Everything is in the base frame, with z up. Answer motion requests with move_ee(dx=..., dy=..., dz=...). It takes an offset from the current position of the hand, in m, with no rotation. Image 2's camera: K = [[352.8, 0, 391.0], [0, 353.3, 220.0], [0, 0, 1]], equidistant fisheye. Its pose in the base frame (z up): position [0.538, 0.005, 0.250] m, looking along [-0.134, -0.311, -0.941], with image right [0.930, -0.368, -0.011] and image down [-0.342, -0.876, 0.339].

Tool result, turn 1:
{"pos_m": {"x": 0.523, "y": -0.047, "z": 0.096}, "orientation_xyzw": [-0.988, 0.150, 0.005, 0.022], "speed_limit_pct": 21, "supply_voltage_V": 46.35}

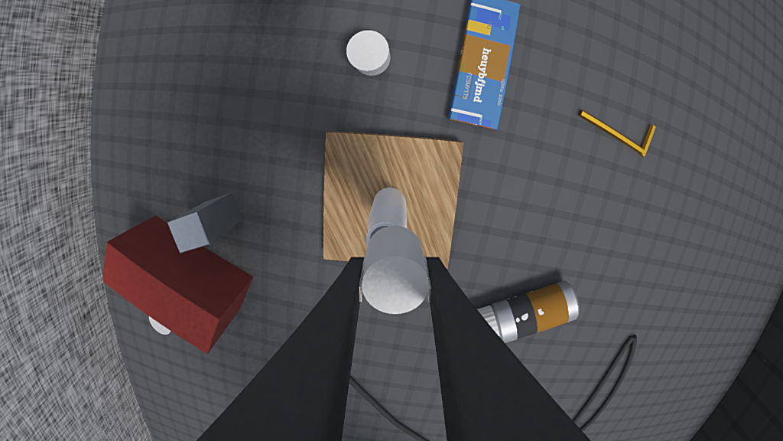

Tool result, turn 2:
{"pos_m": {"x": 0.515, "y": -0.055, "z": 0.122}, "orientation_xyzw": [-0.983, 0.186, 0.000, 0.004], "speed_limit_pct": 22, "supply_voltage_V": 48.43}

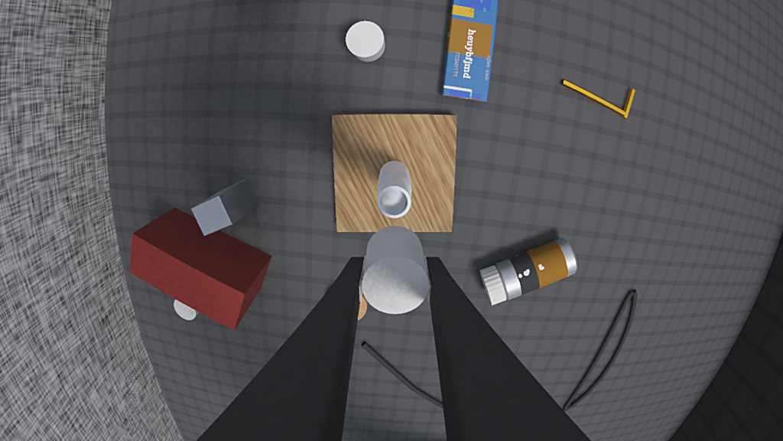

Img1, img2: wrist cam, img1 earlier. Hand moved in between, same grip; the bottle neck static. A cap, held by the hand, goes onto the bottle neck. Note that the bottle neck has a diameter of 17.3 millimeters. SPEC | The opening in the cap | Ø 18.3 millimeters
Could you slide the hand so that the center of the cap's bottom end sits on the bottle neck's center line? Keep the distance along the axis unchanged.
move_ee(dx=0.003, dy=0.009, dz=0.000)
